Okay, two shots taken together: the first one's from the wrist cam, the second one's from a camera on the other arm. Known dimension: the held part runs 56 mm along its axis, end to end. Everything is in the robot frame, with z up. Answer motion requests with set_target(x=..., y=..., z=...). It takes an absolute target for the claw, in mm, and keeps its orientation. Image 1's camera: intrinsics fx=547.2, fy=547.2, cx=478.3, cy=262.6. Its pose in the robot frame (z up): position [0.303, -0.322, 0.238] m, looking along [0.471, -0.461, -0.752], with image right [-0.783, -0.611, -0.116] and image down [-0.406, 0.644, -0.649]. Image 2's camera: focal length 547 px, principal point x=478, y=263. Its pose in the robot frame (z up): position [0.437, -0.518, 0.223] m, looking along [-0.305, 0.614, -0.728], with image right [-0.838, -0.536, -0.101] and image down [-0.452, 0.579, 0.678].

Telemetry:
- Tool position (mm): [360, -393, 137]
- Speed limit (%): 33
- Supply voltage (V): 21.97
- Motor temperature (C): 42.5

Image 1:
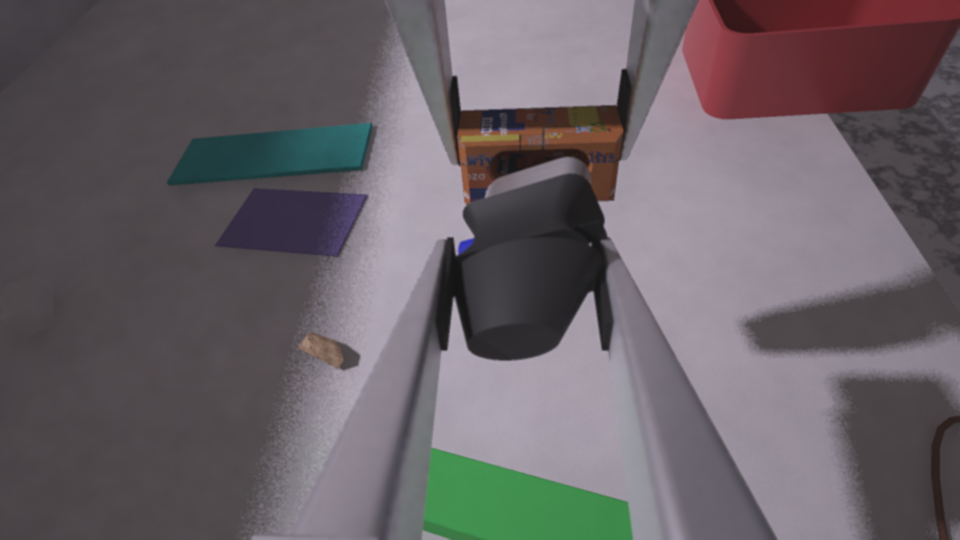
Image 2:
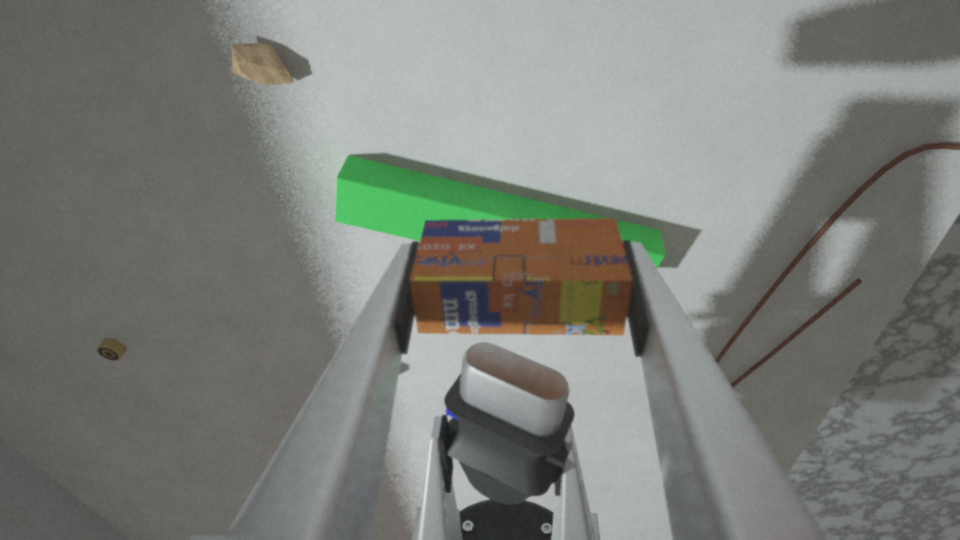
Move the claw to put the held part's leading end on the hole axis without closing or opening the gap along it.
set_target(x=359, y=-393, z=132)

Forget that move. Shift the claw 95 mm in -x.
set_target(x=265, y=-393, z=137)
